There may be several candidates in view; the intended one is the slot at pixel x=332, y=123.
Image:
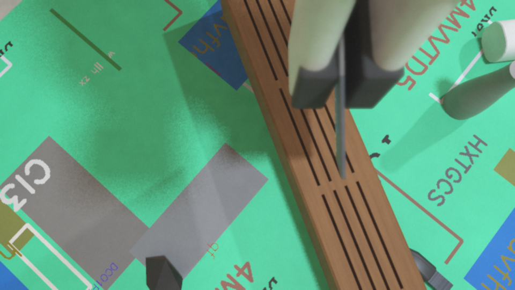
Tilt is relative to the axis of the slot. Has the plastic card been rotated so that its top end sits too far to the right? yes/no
no
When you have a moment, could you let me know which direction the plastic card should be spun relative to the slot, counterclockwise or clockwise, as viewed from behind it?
Counterclockwise
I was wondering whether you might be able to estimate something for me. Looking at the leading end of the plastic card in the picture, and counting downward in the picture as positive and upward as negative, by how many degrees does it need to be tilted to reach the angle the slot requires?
+11°
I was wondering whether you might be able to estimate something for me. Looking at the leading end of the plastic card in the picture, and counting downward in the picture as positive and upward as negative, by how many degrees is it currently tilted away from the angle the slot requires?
-11°
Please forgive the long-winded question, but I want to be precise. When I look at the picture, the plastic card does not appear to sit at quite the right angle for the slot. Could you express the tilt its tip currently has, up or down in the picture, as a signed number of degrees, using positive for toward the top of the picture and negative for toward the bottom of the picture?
+11°
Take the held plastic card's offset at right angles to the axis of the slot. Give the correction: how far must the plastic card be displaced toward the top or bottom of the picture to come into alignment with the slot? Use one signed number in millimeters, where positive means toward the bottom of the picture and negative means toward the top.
+4.3 mm
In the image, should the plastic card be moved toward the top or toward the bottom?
Bottom
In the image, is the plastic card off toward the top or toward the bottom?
Top
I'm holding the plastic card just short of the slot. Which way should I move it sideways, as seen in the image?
Right.
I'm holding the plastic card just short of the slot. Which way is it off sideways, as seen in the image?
Left.
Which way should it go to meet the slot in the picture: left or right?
Right
